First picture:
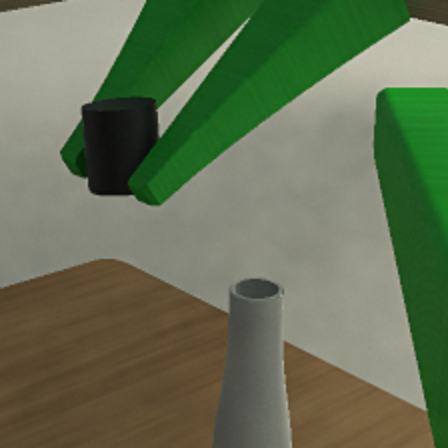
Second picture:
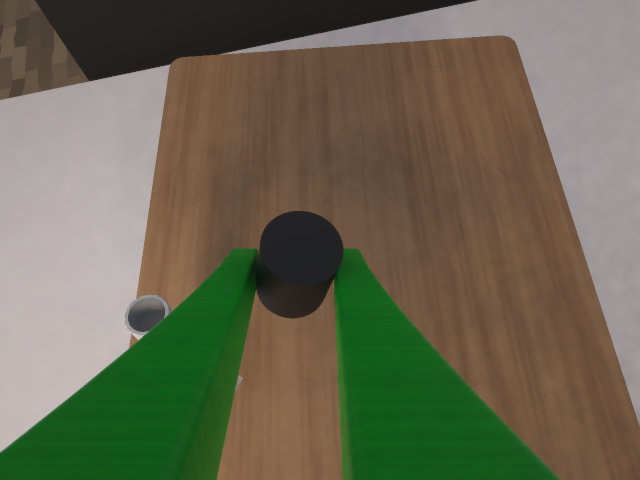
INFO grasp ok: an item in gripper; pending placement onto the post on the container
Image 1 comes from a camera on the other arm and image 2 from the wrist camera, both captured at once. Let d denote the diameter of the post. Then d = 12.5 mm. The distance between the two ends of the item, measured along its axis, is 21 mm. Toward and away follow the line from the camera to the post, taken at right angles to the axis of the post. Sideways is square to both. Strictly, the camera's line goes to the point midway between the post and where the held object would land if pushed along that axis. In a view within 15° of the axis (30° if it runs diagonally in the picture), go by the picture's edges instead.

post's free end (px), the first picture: (256, 288)
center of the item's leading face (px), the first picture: (126, 187)
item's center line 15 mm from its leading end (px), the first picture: (120, 127)
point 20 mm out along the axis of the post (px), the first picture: (259, 207)
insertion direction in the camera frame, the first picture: [-0.02, 0.96, 0.27]
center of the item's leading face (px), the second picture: (291, 284)
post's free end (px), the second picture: (146, 314)
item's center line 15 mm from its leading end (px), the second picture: (298, 258)
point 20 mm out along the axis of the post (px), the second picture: (119, 283)
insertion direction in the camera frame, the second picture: [0.00, 0.52, 0.86]
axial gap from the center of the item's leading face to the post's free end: 14 mm
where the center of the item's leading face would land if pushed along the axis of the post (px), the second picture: (294, 305)
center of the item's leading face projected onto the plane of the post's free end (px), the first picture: (126, 238)

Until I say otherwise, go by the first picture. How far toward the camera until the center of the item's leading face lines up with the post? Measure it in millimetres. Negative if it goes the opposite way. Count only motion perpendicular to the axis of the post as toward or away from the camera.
+27

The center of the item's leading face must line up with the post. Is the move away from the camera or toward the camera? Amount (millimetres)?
toward, 27 mm

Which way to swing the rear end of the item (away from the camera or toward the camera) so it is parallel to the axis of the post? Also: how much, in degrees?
toward, 8°

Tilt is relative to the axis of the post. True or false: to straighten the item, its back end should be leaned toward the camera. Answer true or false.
true

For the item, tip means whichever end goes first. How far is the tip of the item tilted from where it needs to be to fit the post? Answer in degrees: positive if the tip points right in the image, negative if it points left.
+6°

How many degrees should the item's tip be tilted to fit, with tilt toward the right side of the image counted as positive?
-6°

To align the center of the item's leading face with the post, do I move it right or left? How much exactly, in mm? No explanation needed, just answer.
right, 31 mm

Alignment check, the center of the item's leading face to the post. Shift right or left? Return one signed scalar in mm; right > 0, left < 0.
+31
